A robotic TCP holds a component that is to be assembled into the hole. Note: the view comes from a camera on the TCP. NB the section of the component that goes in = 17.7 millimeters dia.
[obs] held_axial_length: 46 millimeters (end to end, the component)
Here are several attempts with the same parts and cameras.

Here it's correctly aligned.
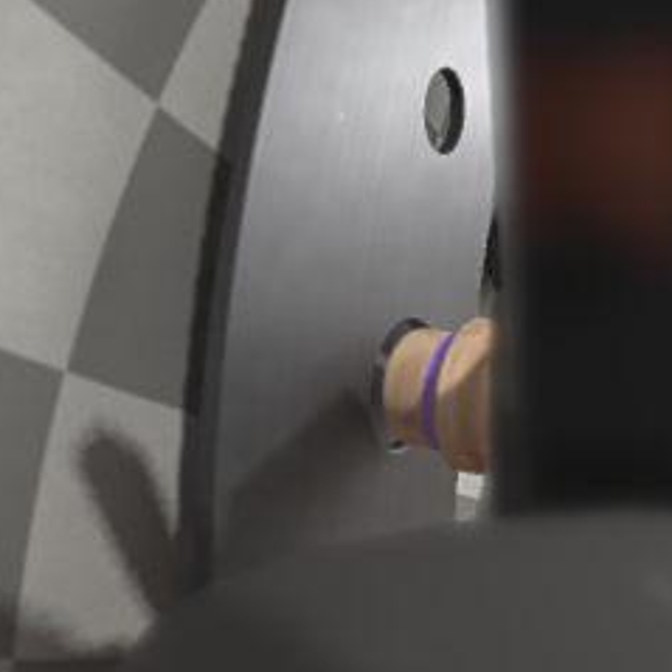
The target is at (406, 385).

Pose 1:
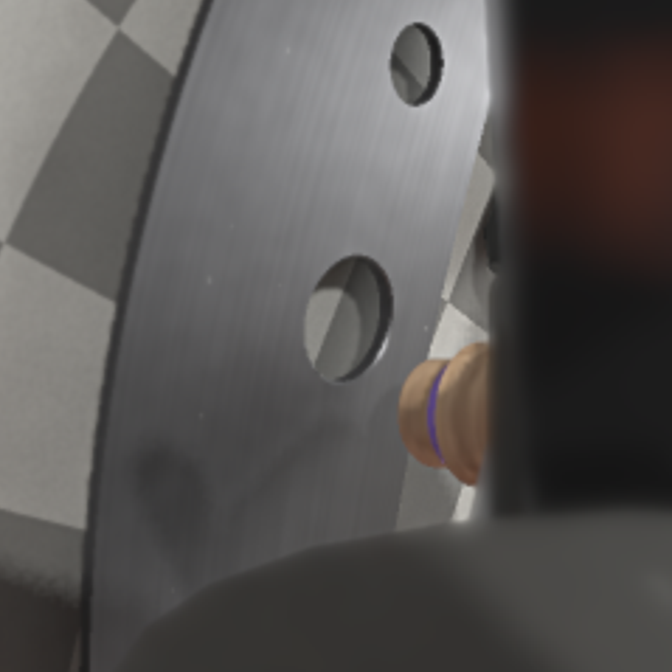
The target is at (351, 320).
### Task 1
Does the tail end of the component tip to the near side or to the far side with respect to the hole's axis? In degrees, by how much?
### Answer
7.2° to the near side

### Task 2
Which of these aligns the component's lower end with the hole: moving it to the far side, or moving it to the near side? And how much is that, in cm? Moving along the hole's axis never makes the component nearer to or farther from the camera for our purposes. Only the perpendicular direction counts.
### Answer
1.19 cm to the near side

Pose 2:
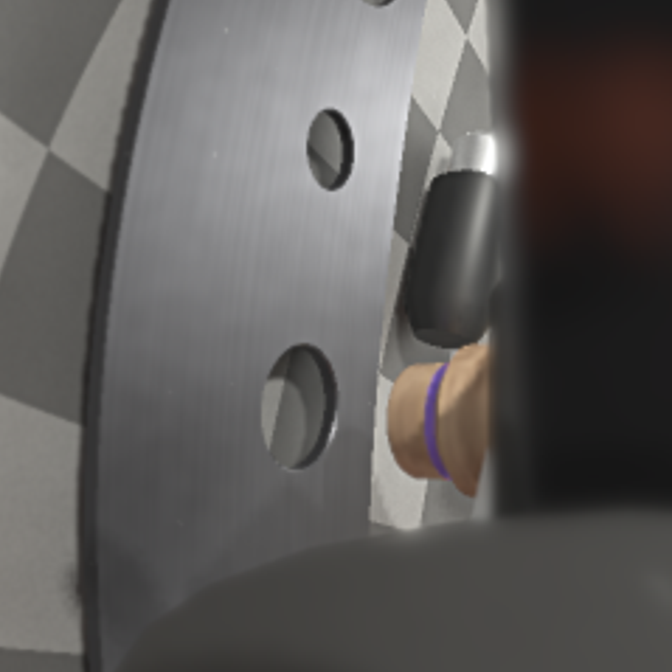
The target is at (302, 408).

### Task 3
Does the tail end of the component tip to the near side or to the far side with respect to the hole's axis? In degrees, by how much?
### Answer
1.4° to the near side

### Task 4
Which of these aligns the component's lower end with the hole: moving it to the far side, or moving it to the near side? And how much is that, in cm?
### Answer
0.34 cm to the near side

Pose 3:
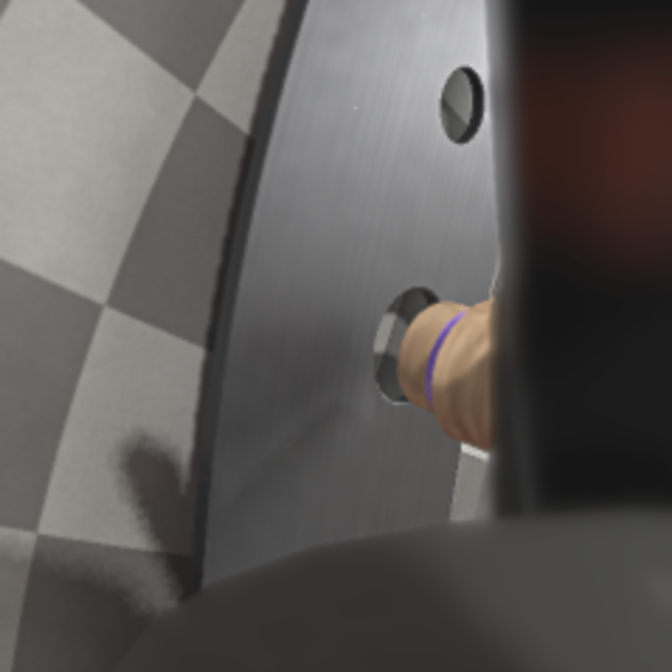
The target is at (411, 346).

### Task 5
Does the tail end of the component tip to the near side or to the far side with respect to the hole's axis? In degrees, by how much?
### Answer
6.5° to the near side

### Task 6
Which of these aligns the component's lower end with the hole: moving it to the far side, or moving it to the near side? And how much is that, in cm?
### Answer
0.54 cm to the far side

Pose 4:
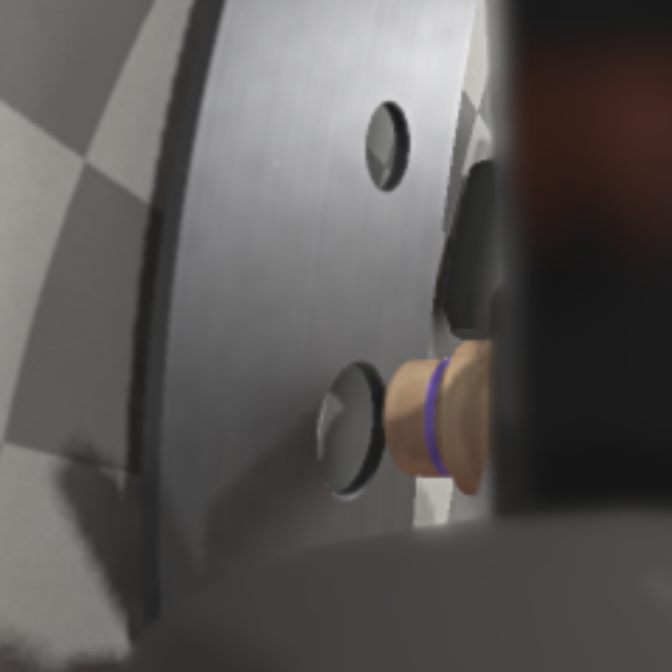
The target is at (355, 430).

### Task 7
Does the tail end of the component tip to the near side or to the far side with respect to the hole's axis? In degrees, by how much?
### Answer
1.5° to the near side

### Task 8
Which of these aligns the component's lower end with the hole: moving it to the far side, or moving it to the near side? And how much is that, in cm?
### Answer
0.43 cm to the near side

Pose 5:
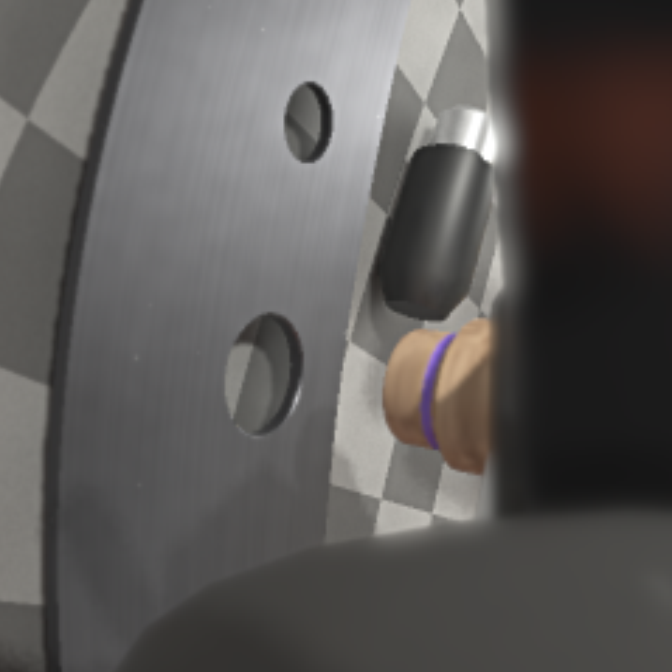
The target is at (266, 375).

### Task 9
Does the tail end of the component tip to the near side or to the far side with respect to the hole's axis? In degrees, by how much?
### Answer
0.0°

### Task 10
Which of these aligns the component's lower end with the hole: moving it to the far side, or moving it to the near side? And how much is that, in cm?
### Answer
0.22 cm to the near side

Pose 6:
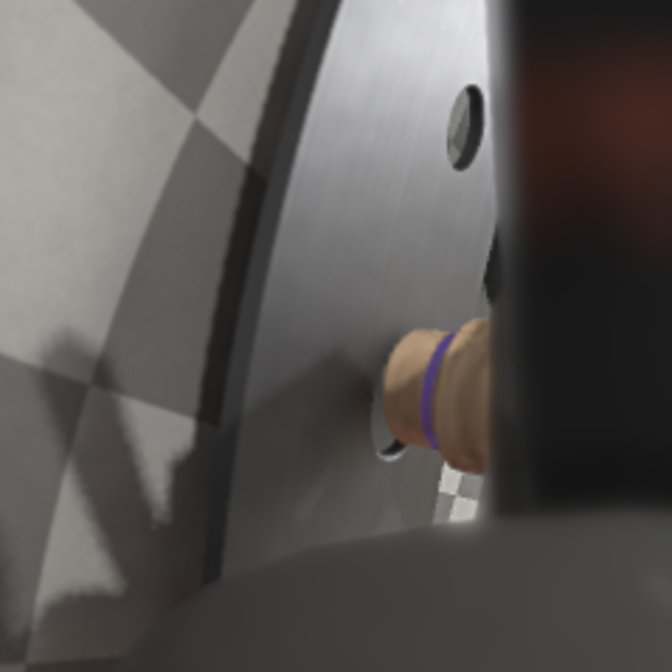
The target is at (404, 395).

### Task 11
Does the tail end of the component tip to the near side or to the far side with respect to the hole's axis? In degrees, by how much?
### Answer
4.5° to the near side

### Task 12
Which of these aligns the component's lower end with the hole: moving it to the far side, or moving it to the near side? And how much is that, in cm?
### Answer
0.26 cm to the far side

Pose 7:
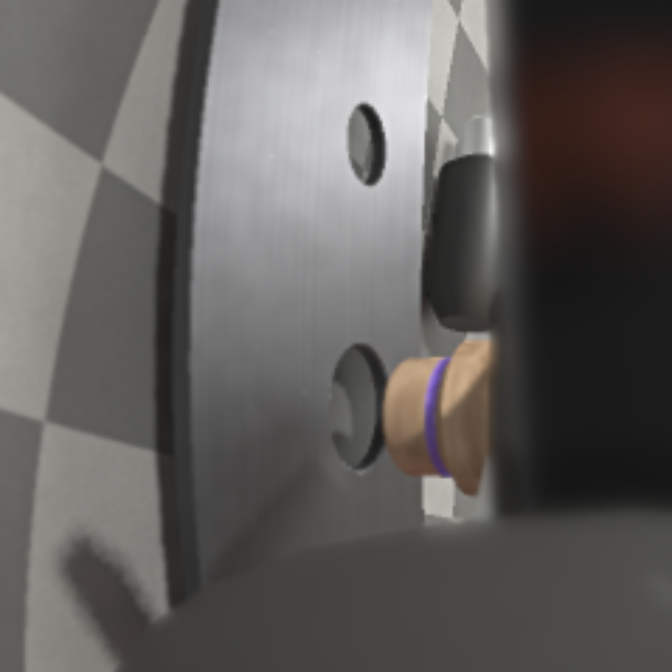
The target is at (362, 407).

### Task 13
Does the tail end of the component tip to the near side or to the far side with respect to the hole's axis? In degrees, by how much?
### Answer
0.0°

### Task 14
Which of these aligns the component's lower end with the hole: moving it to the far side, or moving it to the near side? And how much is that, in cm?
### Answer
0.42 cm to the far side
